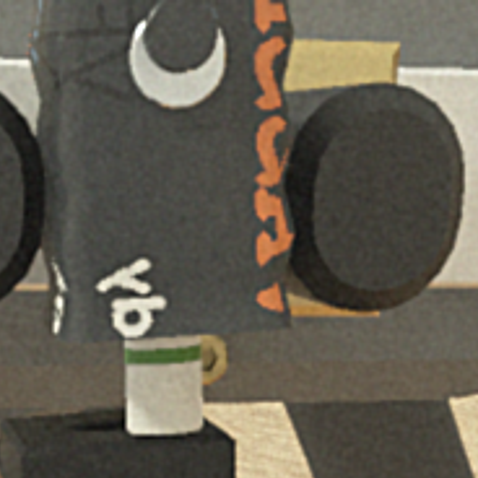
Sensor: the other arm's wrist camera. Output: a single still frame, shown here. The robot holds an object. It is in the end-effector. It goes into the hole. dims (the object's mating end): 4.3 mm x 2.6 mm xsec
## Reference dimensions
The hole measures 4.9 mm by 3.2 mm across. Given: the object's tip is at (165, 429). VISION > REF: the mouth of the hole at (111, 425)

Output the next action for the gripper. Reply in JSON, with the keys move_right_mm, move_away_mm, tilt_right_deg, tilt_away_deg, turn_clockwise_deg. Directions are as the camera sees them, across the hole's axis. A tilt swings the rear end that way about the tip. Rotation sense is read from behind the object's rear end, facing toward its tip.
{"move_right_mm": -3.1, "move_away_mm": 2.9, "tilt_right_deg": 0, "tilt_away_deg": 0, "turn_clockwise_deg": -3}
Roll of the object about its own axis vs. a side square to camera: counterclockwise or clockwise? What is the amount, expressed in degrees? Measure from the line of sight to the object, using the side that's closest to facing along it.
10 deg counterclockwise
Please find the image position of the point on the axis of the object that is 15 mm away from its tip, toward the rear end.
(157, 152)
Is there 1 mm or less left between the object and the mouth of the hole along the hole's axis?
yes
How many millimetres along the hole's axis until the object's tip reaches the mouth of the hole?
0.2 mm
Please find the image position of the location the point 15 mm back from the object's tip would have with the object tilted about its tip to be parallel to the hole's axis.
(157, 152)
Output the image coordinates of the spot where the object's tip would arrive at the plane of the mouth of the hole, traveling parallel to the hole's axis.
(165, 432)
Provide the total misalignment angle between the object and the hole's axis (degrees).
0
